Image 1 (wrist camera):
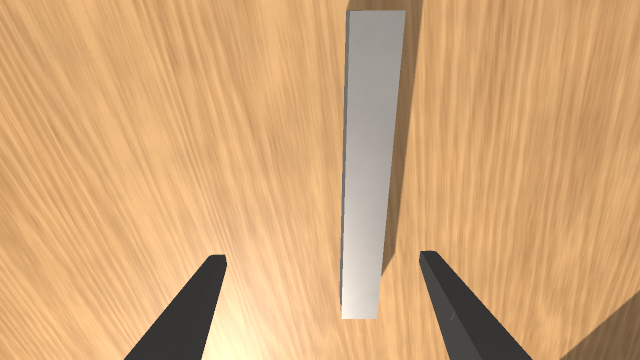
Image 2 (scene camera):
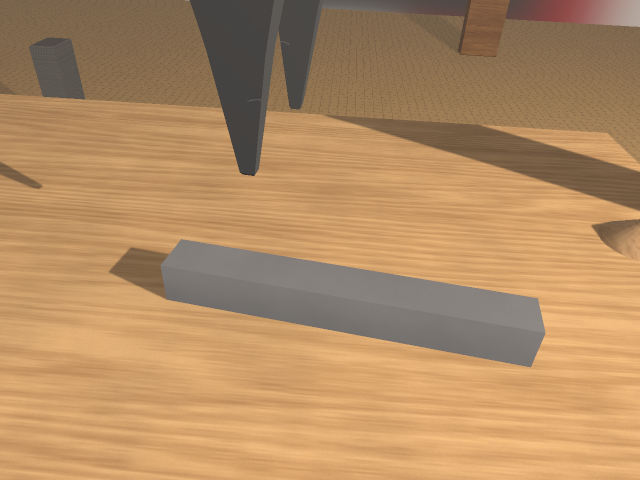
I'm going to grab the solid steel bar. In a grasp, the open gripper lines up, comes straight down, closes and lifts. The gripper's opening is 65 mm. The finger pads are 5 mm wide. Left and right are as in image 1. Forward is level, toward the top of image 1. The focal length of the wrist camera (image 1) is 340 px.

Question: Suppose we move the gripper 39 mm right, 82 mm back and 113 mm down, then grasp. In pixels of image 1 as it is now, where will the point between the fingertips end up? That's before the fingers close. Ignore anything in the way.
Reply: (373, 245)

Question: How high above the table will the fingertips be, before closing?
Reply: 8 mm

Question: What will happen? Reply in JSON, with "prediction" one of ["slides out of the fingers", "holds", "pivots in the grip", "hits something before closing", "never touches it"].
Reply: {"prediction": "pivots in the grip"}
